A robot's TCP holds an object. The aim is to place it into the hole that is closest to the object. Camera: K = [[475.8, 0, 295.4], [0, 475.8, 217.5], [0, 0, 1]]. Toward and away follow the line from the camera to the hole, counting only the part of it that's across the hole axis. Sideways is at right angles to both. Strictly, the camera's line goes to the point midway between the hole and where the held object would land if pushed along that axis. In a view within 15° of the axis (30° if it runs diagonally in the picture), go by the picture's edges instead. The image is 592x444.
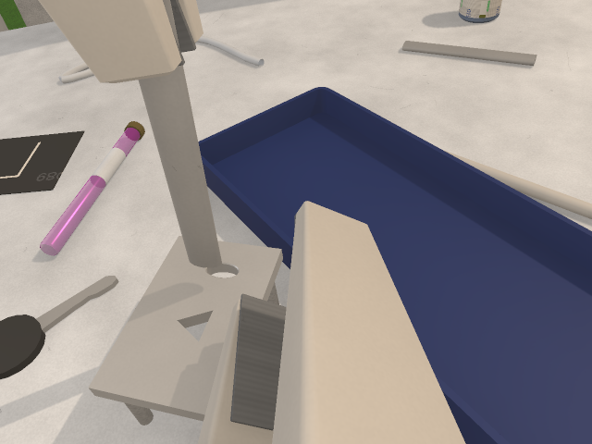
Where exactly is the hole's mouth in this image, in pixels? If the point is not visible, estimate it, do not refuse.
[222, 269]
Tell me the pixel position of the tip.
[205, 260]
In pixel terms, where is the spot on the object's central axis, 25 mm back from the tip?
[192, 208]
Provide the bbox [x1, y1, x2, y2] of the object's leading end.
[188, 253, 221, 267]
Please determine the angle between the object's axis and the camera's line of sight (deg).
39
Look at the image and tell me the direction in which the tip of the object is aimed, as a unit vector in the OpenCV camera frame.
[0.01, 0.68, 0.74]
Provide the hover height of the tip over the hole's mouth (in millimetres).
10.8
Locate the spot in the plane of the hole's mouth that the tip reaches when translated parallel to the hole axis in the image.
[212, 281]
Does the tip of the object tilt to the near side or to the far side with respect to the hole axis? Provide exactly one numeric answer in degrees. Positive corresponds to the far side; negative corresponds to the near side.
6
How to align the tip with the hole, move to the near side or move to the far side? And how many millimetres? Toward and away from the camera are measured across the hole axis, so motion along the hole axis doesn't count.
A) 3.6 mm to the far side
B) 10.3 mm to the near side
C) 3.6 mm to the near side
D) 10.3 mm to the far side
A
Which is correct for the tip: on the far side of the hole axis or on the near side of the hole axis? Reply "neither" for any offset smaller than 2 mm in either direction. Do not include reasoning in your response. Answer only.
near side
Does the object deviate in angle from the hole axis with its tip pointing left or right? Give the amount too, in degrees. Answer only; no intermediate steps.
4° left
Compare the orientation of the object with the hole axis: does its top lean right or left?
right
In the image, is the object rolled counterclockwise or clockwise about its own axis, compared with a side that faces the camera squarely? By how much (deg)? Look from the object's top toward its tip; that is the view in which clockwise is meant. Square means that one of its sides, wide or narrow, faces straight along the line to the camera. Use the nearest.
28° clockwise
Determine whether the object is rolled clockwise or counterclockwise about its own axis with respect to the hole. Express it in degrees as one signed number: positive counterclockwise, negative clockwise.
4
